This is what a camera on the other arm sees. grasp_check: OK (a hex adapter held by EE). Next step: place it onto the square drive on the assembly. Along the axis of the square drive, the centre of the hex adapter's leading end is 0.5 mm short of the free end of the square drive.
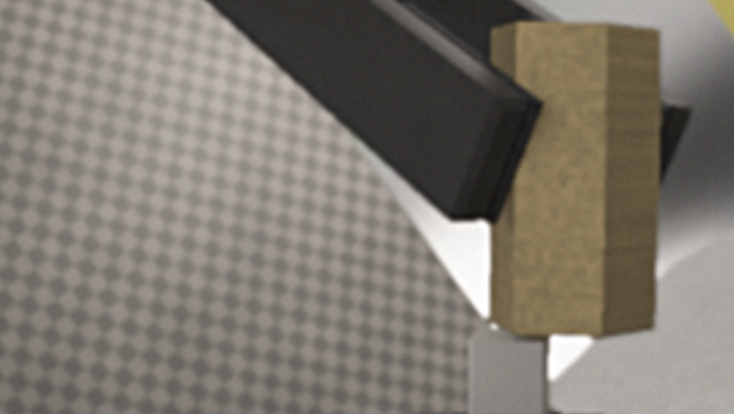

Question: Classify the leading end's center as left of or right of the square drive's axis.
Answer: right

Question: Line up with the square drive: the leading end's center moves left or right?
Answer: left

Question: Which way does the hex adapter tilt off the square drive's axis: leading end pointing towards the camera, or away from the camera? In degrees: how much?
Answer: 2 degrees towards
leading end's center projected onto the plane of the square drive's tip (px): (570, 330)
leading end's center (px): (570, 326)
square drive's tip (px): (511, 334)

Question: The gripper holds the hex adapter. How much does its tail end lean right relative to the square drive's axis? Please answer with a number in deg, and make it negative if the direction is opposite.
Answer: 0

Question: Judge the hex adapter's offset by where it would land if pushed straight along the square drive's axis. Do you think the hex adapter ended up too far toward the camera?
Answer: No
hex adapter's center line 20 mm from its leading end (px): (573, 169)
